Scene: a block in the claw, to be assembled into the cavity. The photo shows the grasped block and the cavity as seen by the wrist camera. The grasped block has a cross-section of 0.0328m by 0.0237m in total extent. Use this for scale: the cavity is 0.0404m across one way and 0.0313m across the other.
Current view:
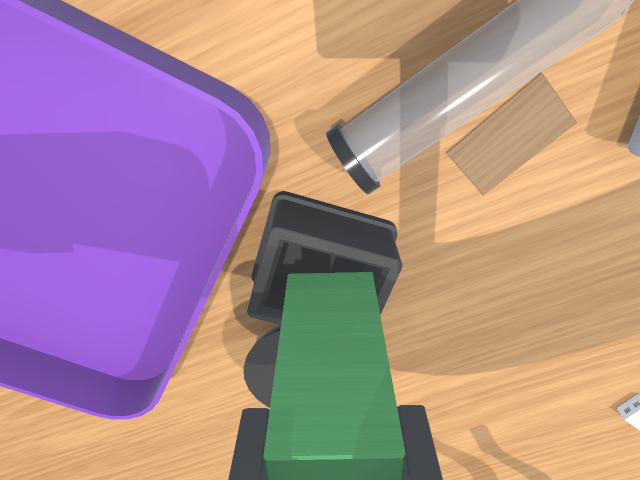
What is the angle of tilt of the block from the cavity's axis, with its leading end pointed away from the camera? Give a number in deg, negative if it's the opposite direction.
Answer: 0
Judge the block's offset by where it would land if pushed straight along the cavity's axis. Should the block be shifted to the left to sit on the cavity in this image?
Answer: Yes
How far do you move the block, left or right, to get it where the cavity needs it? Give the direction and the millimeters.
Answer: 3.2 mm left
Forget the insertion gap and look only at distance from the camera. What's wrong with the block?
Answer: Too far from the camera.
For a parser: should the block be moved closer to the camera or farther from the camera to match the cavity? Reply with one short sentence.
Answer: It should be moved closer to the camera.
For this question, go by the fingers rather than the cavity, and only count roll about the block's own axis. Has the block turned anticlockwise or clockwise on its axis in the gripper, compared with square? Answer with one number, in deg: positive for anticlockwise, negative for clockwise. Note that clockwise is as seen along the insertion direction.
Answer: 0
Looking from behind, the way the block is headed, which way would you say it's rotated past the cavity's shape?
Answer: Counterclockwise.
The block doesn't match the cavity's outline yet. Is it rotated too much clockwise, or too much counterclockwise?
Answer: It's rotated too much counterclockwise.
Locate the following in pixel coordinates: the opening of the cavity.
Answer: [322, 290]
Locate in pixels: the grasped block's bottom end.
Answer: [330, 296]
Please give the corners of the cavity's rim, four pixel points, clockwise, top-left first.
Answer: [283, 244], [383, 271], [357, 331], [264, 308]
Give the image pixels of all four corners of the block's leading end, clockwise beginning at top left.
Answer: [289, 274], [370, 272], [369, 318], [293, 320]
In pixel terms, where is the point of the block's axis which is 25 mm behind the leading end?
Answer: [331, 338]
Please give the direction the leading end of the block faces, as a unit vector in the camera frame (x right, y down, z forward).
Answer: [0.00, -0.46, 0.89]
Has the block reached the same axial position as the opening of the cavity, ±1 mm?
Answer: yes
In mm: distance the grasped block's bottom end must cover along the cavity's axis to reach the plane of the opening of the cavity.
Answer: 0.4 mm
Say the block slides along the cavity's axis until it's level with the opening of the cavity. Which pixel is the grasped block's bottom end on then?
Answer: [330, 296]
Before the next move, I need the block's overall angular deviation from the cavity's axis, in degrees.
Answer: 0
